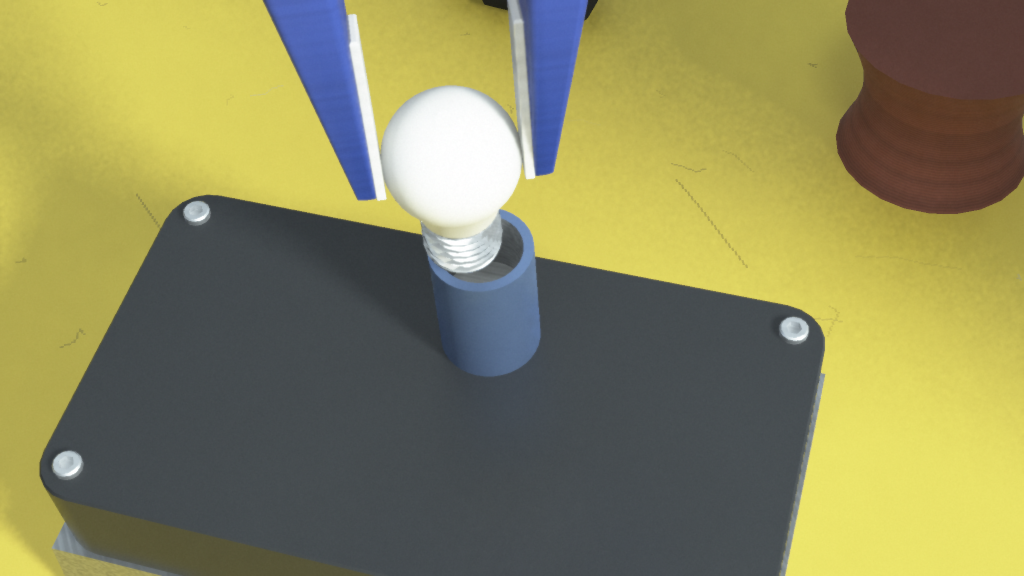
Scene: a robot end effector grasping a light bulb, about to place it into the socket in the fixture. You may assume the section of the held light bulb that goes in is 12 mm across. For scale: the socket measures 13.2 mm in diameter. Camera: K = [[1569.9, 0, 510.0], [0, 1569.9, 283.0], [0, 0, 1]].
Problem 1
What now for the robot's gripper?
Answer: Swing the light bulb's tail end 11° further from the camera, pivoting on its leading end. Move the light bulb 2.5 mm to the right and 2.0 mm further from the camera. Then guide it straight in.
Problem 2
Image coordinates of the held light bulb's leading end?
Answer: (463, 240)
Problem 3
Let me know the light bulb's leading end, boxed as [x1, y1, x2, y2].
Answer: [425, 206, 501, 274]
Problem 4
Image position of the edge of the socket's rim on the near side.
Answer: (485, 282)
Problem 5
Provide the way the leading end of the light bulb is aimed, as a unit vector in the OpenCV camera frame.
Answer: [0.04, 0.44, 0.90]
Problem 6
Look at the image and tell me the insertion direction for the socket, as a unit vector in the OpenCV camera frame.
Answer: [0.06, 0.59, 0.80]
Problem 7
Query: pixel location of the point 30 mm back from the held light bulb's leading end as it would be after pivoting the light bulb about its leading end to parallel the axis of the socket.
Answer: (445, 103)
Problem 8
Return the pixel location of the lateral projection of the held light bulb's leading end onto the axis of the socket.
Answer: (478, 228)
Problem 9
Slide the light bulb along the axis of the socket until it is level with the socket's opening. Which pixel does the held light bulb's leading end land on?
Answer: (465, 260)
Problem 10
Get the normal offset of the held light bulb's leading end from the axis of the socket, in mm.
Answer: 3.1 mm
